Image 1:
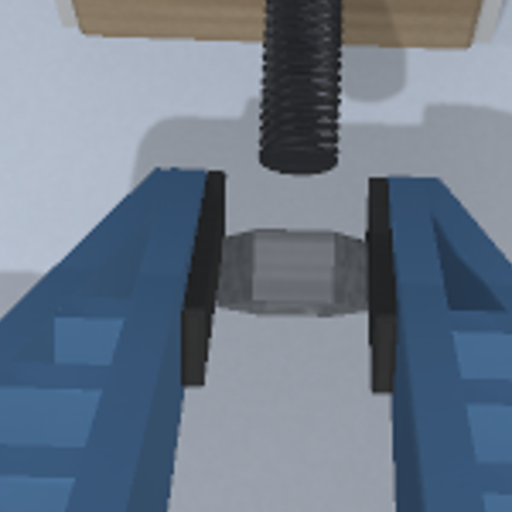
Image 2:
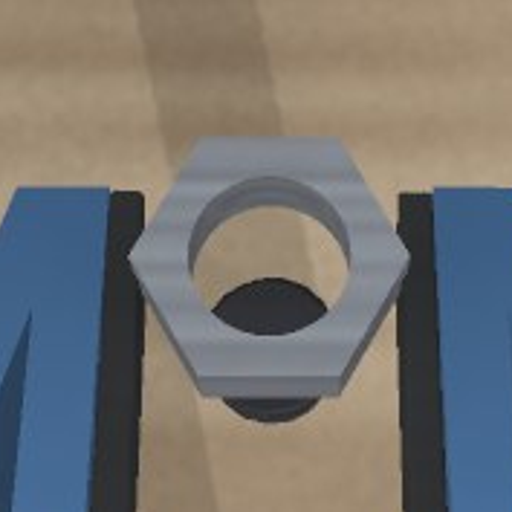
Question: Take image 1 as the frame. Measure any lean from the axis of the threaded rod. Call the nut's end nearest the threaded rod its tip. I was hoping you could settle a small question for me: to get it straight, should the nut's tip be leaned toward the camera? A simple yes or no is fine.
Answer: No
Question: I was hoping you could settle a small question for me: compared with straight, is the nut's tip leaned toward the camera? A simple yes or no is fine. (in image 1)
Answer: Yes
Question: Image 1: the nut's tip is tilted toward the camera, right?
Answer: yes
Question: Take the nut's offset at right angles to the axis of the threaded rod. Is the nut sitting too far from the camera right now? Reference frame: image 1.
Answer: Yes
